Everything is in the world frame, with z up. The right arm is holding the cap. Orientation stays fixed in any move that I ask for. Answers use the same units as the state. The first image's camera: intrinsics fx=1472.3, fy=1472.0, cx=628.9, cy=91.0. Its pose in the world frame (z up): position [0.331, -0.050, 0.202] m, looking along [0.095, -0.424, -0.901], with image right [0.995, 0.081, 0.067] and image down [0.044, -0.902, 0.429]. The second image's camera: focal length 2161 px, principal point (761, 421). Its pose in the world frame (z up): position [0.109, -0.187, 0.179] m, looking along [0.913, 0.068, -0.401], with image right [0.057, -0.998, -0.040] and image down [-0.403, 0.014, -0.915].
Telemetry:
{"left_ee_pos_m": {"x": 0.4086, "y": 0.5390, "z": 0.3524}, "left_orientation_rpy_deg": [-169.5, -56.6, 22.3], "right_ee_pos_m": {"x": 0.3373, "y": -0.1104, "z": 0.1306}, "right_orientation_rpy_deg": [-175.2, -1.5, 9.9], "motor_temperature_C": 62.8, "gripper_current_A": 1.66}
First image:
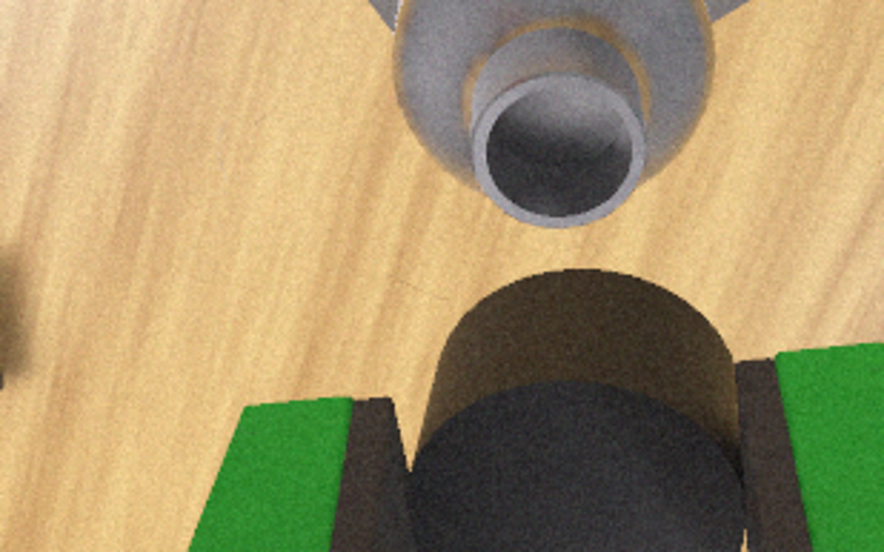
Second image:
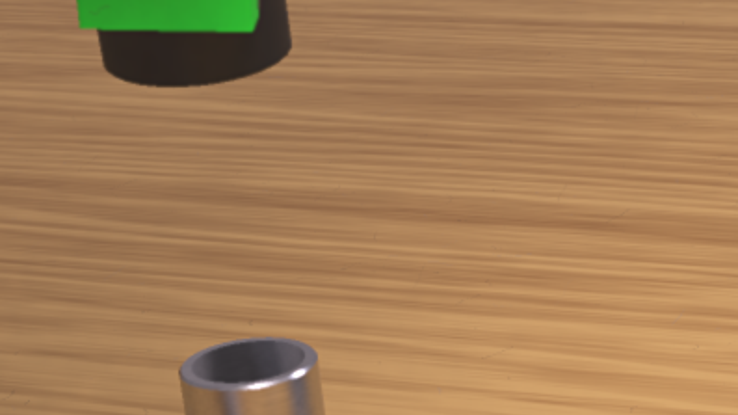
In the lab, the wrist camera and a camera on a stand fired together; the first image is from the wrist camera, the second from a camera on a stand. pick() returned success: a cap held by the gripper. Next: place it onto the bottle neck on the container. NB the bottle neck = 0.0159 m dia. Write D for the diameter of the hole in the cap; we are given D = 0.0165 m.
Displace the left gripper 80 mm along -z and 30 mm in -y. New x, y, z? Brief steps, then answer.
Now at {"x": 0.4086, "y": 0.5390, "z": 0.3524}
Move by {"x": 0.0000, "y": -0.0300, "z": -0.0800}
x: 0.4086 + 0.0000 = 0.4086
y: 0.5390 - 0.0300 = 0.5090
z: 0.3524 - 0.0800 = 0.2724
Answer: {"x": 0.4086, "y": 0.5090, "z": 0.2724}

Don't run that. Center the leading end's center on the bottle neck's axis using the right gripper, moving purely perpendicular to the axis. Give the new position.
{"x": 0.3363, "y": -0.1113, "z": 0.1306}
